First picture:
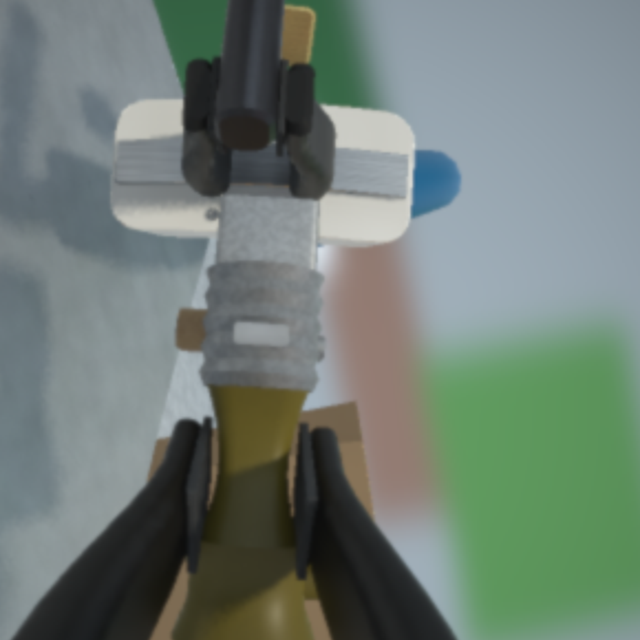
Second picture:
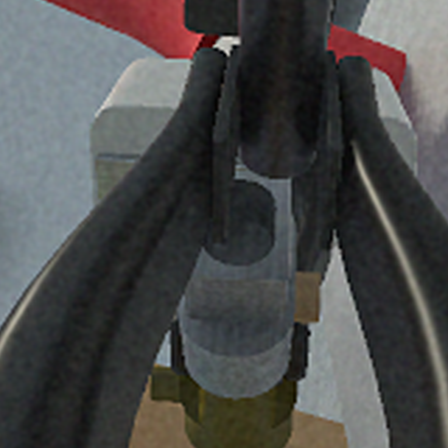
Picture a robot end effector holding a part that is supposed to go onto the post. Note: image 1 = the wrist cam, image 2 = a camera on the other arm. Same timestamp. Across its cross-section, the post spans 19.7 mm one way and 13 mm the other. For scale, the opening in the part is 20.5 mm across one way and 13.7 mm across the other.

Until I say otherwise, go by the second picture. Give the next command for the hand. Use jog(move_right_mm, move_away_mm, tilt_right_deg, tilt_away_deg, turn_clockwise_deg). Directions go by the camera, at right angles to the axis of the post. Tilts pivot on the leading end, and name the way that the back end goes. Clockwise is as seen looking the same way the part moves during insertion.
jog(6.5, 4.7, 0, 0, -1)
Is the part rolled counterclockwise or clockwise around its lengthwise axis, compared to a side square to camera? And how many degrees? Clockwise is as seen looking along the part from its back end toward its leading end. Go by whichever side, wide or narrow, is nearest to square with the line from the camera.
Counterclockwise, 3 degrees
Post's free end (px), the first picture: [244, 134]
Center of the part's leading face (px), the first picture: [269, 217]
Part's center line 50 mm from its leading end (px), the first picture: [254, 452]
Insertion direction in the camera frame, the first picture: [0.07, -1.00, -0.01]
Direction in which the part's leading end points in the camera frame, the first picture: [0.06, -1.00, -0.02]
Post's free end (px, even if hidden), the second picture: [277, 140]
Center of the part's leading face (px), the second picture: [239, 220]
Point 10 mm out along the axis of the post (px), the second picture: [275, 177]
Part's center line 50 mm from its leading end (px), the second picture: [239, 345]
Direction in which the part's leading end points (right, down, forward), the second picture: [0.04, -0.77, -0.64]
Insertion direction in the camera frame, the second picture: [0.04, -0.76, -0.65]
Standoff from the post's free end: 17.2 mm
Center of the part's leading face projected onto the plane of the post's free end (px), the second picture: [239, 160]
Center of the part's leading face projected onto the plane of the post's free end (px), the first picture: [274, 145]
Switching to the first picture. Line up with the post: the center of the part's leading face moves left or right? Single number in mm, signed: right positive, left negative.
-6.6
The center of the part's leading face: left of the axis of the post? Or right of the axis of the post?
Right
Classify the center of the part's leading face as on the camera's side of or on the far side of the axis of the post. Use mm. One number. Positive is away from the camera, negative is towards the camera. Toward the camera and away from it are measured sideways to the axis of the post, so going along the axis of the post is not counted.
+4.6
